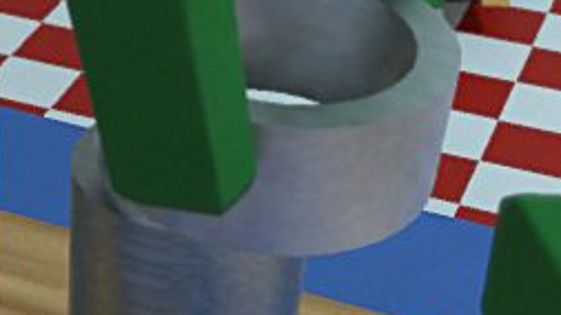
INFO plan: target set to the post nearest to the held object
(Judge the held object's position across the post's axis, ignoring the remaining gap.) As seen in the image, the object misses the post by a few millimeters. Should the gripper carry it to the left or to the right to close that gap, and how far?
To the left, 6.7 mm
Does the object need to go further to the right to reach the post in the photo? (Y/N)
N
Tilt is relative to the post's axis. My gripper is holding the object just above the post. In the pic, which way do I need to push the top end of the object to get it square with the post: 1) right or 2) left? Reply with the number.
2
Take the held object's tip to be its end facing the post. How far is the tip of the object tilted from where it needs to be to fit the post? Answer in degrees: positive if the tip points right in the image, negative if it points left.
-3°
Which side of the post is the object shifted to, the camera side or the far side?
The camera side, 2.3 mm.
